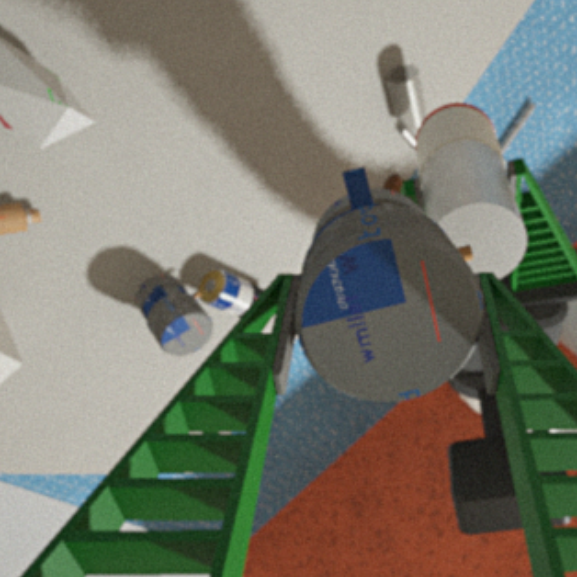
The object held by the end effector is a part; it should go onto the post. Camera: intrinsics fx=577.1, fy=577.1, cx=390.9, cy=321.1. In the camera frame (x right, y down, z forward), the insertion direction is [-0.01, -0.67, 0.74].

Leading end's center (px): x=374, y=251
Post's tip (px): x=477, y=246
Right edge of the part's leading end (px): x=436, y=242
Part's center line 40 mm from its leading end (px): x=388, y=311
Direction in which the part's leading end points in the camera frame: [-0.10, -0.39, 0.91]
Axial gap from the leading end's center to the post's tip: 6.3 mm
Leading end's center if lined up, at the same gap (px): x=480, y=260
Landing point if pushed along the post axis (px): x=374, y=237
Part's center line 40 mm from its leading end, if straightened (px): x=371, y=366
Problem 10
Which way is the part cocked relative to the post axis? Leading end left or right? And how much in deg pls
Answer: Left, 7°
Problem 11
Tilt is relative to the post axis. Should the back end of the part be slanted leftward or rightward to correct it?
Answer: It should be slanted leftward.
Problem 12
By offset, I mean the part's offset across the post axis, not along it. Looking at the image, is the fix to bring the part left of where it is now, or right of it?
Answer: The fix is to bring it right.
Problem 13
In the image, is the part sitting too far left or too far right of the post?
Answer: Left
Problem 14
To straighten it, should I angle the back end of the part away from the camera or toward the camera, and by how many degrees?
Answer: Away from the camera, 18 degrees
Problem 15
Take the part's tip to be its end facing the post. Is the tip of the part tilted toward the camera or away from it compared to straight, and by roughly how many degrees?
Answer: Away from the camera, 18°
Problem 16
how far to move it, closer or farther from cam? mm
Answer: farther, 6.2 mm
